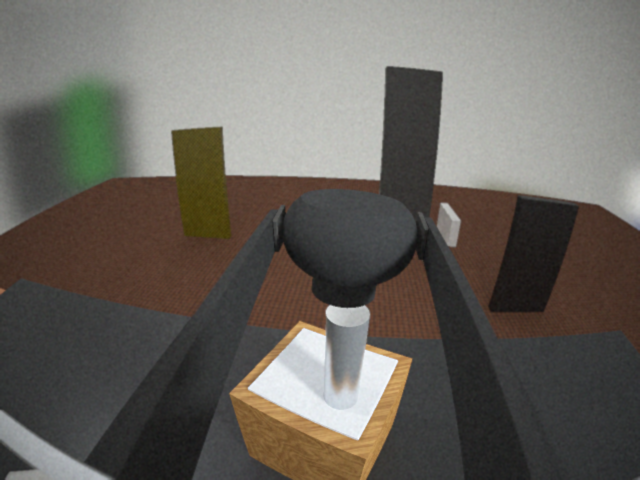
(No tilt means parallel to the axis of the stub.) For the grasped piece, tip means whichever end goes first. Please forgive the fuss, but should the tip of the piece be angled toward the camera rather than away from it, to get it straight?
No
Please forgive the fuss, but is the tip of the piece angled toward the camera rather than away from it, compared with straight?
Yes
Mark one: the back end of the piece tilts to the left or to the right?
right
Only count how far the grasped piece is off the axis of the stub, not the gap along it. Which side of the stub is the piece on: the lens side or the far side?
the lens side
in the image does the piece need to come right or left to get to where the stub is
right
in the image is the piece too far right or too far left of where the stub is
too far left
